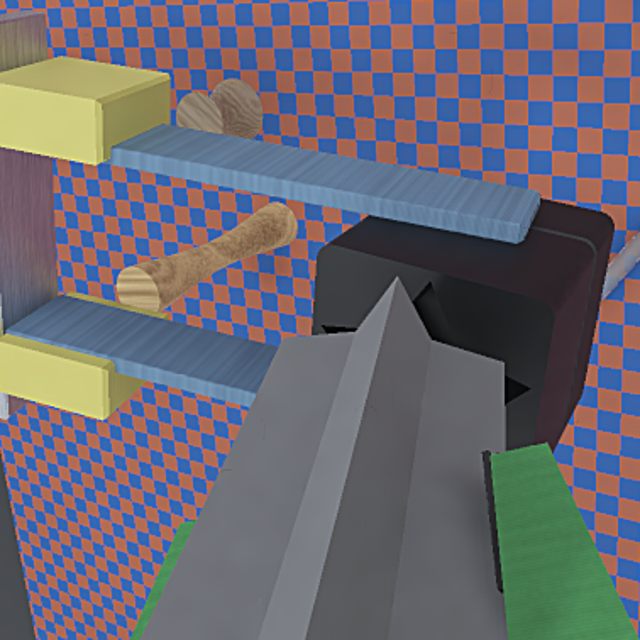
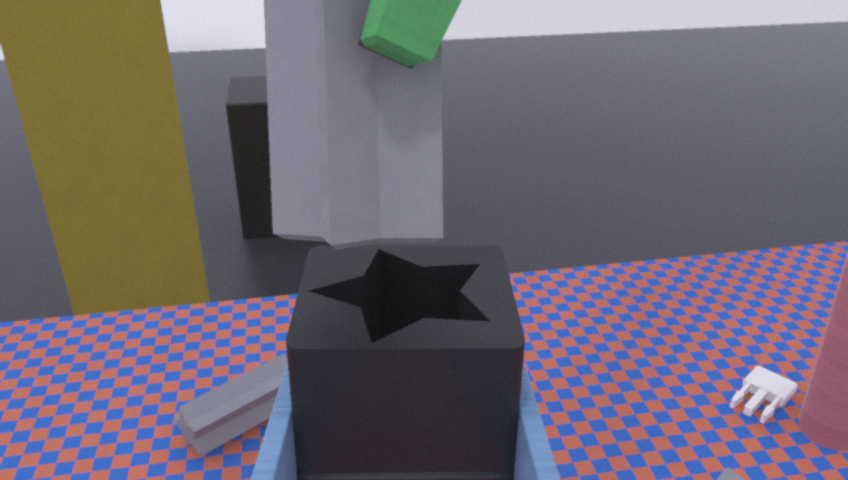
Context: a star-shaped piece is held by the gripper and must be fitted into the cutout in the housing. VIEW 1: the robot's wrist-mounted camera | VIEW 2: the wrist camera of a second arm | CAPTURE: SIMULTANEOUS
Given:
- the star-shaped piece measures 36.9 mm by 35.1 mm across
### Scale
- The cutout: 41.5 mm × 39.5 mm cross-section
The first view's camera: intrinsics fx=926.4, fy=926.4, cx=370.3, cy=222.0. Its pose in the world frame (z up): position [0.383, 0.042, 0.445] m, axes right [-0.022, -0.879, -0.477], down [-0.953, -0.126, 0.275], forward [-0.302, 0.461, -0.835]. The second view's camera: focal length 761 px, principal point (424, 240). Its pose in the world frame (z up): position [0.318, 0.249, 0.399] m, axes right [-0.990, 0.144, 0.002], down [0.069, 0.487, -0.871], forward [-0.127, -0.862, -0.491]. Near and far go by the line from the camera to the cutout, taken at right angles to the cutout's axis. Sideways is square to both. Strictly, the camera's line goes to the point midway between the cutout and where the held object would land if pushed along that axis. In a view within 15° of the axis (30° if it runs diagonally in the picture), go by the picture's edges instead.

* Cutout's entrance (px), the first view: (417, 387)
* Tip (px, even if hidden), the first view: (390, 378)
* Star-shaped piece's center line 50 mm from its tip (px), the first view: (345, 586)
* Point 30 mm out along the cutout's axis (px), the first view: (344, 473)
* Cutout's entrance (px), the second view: (405, 290)
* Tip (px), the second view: (365, 237)
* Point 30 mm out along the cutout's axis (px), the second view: (405, 162)
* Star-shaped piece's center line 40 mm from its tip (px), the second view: (360, 44)
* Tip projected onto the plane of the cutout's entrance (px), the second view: (366, 291)
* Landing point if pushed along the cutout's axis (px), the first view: (420, 345)
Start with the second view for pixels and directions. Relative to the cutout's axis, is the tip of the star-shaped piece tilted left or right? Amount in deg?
0°
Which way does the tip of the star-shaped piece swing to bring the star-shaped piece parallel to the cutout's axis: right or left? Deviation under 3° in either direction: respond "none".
none
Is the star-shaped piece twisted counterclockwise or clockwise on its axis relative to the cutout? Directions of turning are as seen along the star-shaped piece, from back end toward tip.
Counterclockwise
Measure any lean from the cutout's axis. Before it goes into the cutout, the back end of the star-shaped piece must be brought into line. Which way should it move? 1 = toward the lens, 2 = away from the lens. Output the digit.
1
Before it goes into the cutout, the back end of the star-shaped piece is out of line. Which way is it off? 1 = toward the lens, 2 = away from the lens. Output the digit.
2
